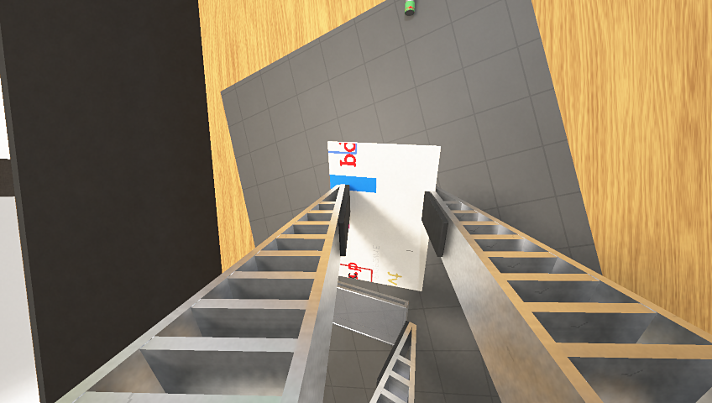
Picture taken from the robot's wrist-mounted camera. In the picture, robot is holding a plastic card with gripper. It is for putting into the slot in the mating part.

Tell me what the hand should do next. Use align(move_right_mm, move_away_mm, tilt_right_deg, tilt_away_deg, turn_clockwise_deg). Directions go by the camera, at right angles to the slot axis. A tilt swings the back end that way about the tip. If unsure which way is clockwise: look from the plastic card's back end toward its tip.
align(-9.5, 1.7, 0, 0, 6)
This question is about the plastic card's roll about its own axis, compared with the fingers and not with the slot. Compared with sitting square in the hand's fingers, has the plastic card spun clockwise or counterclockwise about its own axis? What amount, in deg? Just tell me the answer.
Clockwise, 14 degrees
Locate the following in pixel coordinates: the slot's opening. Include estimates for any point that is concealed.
(362, 291)
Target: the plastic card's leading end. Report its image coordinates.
(377, 282)
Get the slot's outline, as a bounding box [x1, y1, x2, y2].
[324, 279, 404, 304]
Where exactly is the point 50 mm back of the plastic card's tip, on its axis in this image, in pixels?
(379, 211)
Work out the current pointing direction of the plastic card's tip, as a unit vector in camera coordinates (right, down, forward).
[0.02, 0.91, 0.42]
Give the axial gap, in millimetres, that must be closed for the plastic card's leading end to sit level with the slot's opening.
9.0 mm
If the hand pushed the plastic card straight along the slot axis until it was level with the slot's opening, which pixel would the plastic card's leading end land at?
(376, 293)
